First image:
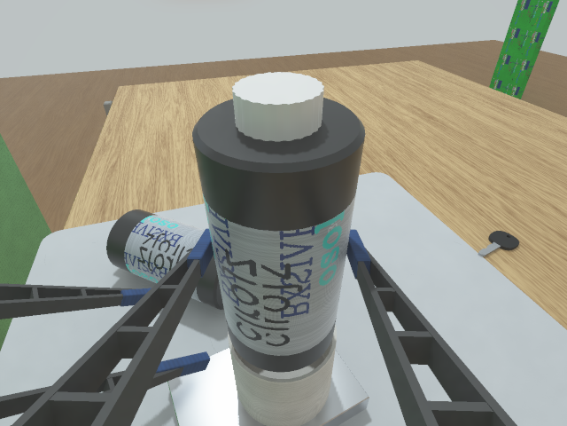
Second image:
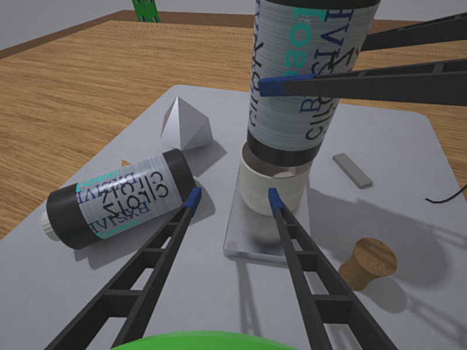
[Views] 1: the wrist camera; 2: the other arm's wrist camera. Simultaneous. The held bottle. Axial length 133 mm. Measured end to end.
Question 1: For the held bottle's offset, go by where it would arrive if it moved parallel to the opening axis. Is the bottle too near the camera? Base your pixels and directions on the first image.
Yes
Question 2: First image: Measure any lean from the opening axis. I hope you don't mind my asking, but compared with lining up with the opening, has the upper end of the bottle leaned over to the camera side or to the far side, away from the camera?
Camera side
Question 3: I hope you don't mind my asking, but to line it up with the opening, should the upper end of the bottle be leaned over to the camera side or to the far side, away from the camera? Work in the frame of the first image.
Far side
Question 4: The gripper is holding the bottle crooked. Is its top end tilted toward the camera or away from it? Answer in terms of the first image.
toward
